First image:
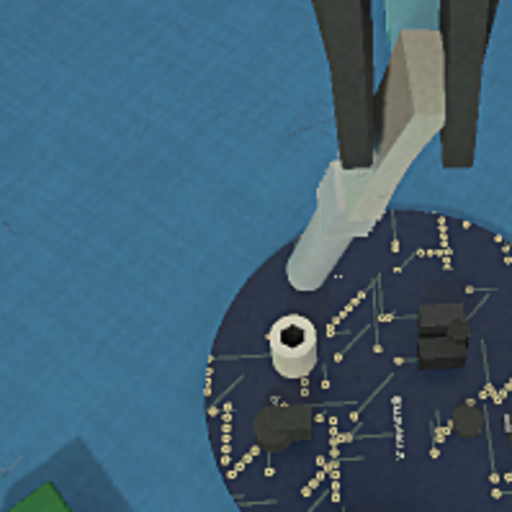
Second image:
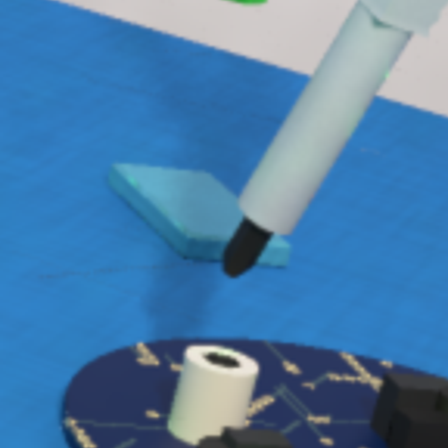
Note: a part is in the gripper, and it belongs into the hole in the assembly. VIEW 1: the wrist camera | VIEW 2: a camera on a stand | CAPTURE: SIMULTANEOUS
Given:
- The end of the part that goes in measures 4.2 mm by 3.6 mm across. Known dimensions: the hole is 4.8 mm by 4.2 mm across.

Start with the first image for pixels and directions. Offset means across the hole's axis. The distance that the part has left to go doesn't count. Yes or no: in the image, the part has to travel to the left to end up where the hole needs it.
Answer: Yes
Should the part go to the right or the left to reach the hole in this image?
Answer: The left
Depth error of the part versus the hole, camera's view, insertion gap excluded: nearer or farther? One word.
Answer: farther
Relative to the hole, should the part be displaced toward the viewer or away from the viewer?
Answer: Toward the viewer
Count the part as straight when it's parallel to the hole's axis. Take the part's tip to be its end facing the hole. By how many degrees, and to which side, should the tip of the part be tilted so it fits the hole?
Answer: 12° to the right
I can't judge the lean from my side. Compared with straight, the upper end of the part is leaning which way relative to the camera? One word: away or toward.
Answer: toward
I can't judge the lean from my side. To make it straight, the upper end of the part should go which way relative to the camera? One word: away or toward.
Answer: away
